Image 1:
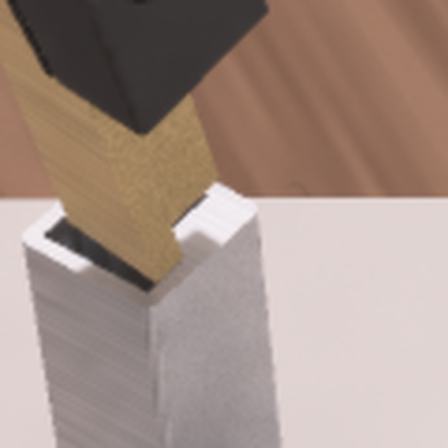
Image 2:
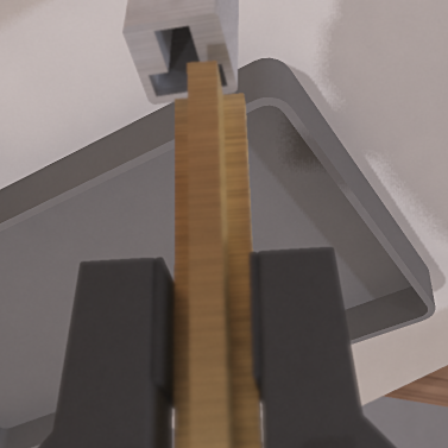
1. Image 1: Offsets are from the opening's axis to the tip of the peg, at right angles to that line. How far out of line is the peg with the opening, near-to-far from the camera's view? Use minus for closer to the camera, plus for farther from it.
-4 mm

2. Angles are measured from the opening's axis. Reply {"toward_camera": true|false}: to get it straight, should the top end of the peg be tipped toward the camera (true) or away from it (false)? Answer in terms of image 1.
{"toward_camera": false}

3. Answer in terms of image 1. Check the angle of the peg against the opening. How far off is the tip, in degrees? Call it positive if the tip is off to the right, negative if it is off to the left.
+8°

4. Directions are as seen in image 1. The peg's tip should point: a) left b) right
a

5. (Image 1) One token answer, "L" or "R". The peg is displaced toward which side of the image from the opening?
R

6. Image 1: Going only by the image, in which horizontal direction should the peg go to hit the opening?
Leftward

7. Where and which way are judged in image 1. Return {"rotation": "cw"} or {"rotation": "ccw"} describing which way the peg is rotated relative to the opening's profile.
{"rotation": "cw"}
